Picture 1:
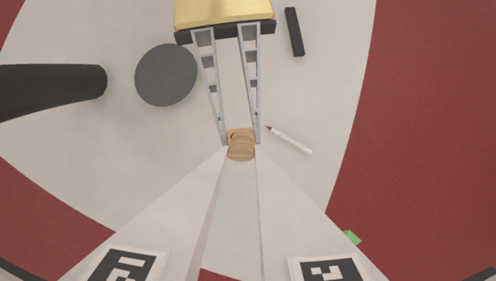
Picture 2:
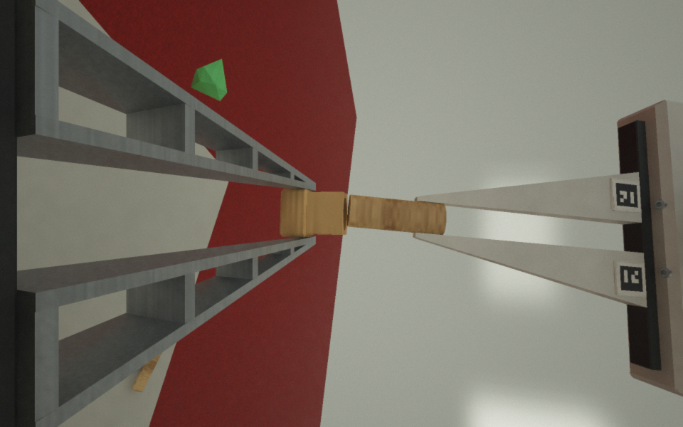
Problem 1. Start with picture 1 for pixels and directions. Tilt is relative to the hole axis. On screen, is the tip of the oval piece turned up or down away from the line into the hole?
up
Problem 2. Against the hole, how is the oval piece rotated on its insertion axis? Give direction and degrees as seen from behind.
Clockwise 6°
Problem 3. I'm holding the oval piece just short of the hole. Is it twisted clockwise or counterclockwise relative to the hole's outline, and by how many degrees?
Clockwise, 6 degrees.
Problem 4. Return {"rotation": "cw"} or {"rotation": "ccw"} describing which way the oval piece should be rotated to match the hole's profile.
{"rotation": "ccw"}
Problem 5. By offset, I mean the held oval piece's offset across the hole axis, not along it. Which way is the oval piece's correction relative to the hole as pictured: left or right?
Left
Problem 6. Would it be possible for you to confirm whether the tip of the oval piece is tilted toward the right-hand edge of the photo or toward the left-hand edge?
It is tilted toward the right-hand edge.
